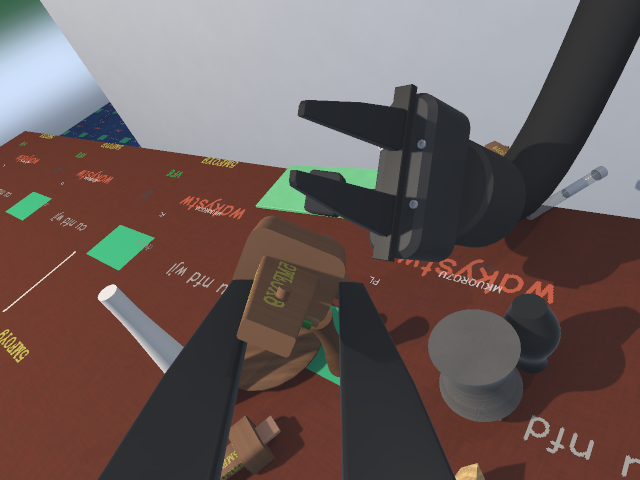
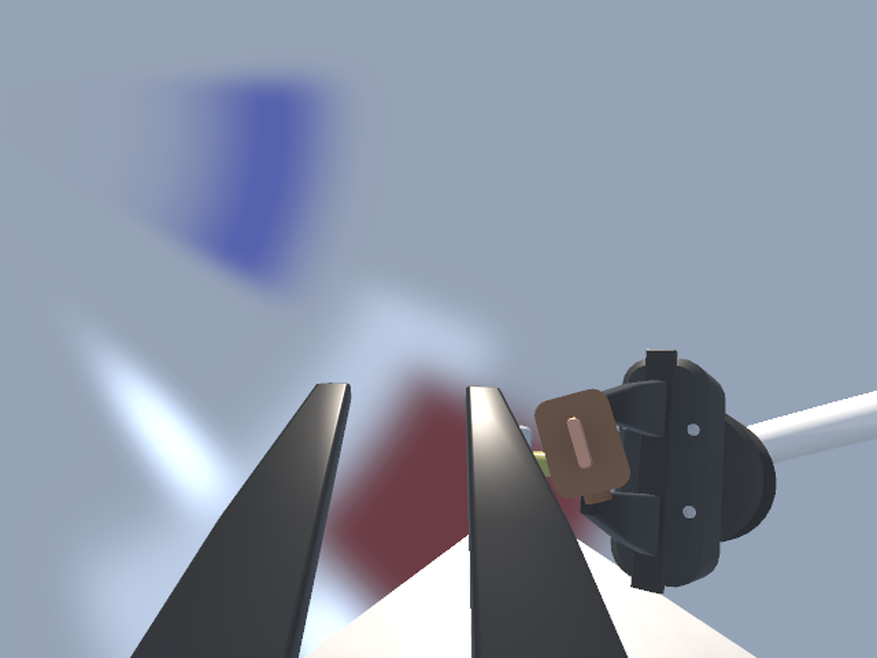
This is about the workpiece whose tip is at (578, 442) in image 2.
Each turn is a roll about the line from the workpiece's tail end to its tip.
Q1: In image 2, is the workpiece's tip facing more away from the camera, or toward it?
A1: toward

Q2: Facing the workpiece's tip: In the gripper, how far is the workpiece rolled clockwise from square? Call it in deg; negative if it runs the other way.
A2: -21

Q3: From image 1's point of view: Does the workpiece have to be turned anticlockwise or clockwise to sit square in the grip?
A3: anticlockwise
